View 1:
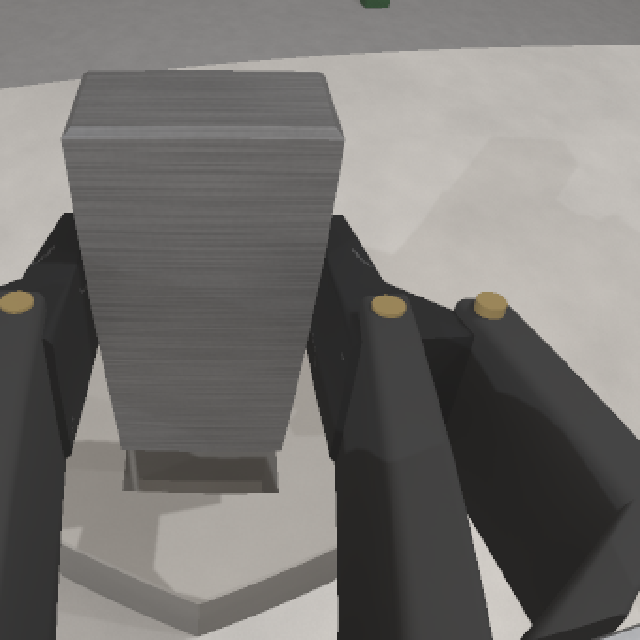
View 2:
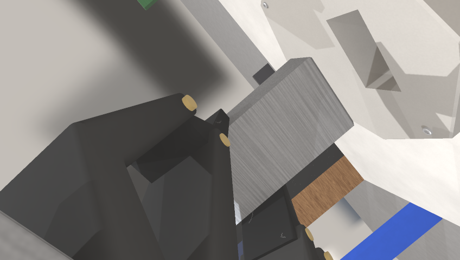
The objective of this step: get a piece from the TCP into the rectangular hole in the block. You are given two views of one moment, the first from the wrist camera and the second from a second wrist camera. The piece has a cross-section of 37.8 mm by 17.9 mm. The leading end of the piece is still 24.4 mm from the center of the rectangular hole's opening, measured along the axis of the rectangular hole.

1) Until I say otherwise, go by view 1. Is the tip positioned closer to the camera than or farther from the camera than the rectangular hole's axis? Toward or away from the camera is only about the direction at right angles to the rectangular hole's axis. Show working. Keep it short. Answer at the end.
View 1: tip at (202, 421), rectangular hole at (201, 457)
View 2: tip at (323, 89), rectangular hole at (362, 54)
Let g be the gap along the axis, d the offset away from view 1's camera, and s the offset to the right in view 1
s ≈ 0.1 mm
In view 1 it looks 9.1 mm out along the axis: 0.44 g + 0.9 d = 9.1
In view 2 it looks 20.2 mm out along the axis: 0.86 g + 0.46 d - 0.21 s = 20.2
Solving: g = 24.5 mm, d = -1.9 mm
Answer: closer
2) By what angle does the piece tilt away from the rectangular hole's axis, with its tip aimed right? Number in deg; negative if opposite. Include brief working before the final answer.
Tip at (202, 421)
50 mm back along its center line: (202, 288)
If it were straight, that would be at (204, 288)
The difference has a component of 1.3 px left
At about 5.46 px/mm, that's 1.3 / 5.46 = 0.2 mm
Its back end leans asin(0.2 / 50) = 0° that way
Answer: 0
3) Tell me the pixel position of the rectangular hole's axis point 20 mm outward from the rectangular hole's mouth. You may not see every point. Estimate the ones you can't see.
(201, 424)
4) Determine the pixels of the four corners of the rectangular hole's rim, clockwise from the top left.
(129, 422), (274, 423), (278, 493), (122, 491)
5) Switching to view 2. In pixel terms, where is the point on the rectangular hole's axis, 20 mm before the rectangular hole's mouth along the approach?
(328, 83)
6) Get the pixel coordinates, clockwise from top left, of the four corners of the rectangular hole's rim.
(325, 20), (357, 9), (401, 91), (365, 87)
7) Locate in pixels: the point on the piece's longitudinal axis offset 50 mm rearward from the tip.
(240, 160)
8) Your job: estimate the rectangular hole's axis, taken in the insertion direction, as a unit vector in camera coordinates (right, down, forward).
[0.76, -0.65, -0.03]
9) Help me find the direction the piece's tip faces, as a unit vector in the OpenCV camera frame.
[0.76, -0.65, -0.03]
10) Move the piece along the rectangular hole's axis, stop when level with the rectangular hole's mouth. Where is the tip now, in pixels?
(365, 54)
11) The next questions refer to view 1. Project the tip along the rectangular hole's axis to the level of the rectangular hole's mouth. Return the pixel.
(201, 463)
